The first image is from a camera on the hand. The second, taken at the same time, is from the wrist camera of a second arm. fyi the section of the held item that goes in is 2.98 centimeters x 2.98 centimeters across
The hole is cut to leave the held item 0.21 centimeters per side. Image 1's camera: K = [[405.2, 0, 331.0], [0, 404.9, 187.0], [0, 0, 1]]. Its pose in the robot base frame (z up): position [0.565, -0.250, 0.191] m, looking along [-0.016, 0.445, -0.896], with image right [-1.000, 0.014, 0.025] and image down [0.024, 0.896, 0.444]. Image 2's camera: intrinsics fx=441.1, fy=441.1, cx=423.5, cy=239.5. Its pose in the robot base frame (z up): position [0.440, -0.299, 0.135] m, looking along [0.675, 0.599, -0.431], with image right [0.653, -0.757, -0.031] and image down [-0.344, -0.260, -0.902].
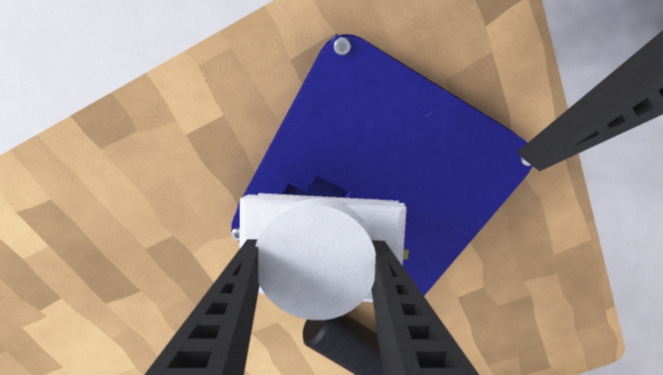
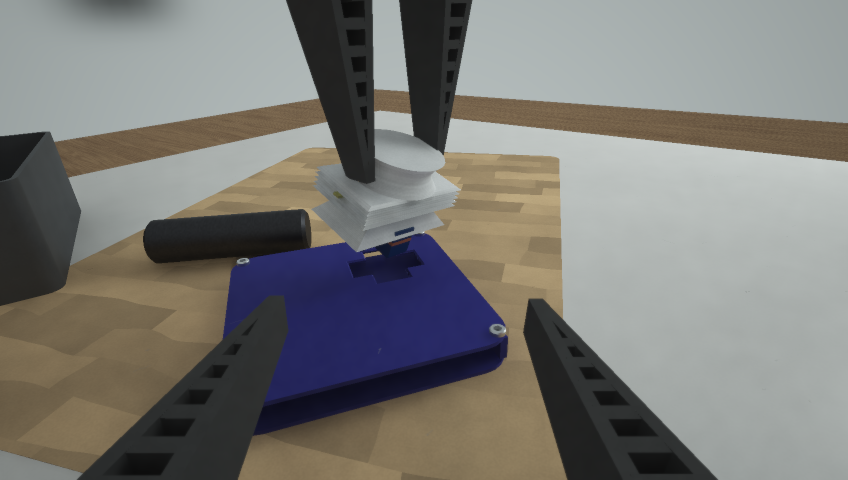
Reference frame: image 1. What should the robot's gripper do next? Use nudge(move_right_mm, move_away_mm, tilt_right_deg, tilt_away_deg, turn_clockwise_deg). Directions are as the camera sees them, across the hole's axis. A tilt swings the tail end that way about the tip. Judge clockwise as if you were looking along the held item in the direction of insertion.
nudge(-6.1, 1.8, 7, 20, 28)
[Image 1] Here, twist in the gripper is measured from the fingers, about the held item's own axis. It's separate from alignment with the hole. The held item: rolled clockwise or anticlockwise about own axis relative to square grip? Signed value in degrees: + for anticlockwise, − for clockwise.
-1.2
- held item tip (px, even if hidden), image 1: (328, 230)
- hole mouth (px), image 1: (314, 214)
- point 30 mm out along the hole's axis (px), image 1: (313, 253)
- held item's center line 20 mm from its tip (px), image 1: (323, 242)
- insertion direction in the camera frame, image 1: [-0.02, -0.44, 0.90]
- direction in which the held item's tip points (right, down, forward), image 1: [0.09, -0.11, 0.99]
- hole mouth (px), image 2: (385, 263)
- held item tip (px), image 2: (375, 237)
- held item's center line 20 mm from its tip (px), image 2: (386, 201)
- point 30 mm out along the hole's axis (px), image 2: (380, 205)
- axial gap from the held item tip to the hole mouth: 16.7 mm
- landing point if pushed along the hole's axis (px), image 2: (378, 268)
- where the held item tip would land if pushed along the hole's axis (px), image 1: (328, 210)
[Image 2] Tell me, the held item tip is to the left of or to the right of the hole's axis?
left
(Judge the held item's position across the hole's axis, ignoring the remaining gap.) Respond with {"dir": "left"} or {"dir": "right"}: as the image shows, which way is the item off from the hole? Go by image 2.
{"dir": "left"}
